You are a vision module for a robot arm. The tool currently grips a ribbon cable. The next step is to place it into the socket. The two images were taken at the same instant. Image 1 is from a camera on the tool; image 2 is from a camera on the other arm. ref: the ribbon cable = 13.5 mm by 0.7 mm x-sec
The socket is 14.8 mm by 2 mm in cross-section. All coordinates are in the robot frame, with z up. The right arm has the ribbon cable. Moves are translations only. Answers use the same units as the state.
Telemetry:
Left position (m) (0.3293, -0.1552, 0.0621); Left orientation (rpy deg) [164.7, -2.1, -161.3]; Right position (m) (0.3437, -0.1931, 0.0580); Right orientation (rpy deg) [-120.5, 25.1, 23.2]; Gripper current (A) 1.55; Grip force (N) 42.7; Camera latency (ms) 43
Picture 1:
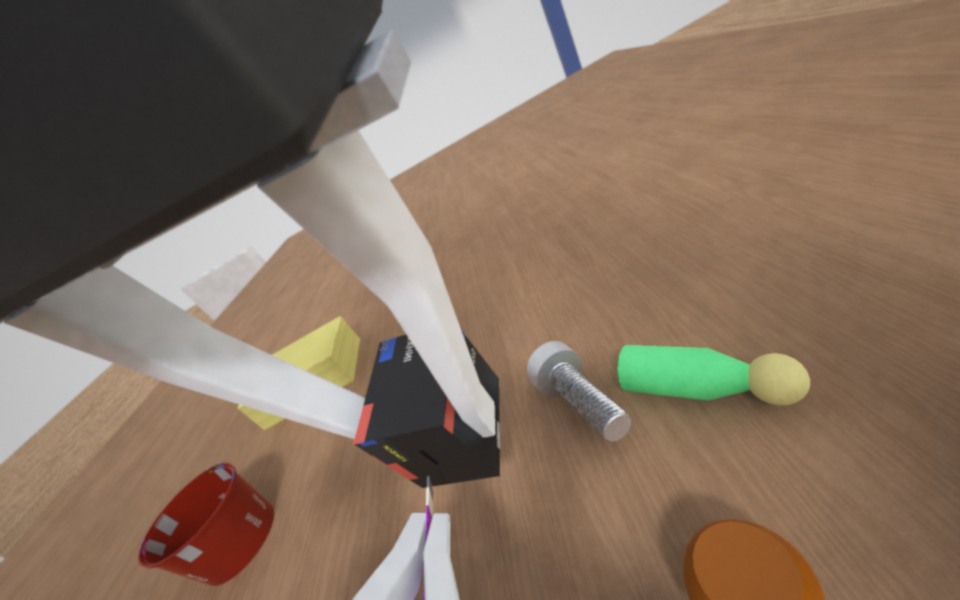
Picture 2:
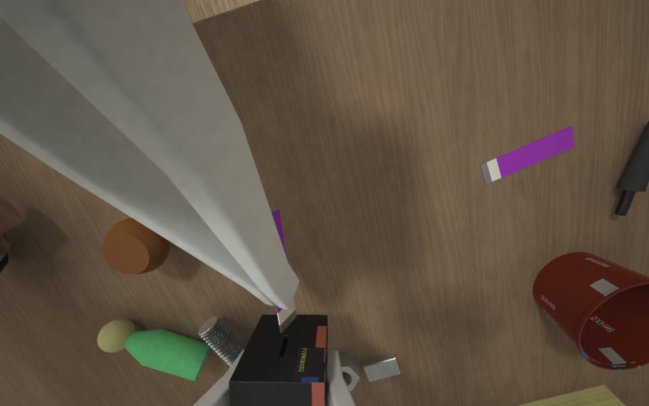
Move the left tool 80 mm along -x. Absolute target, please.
(0.2493, -0.1552, 0.0621)
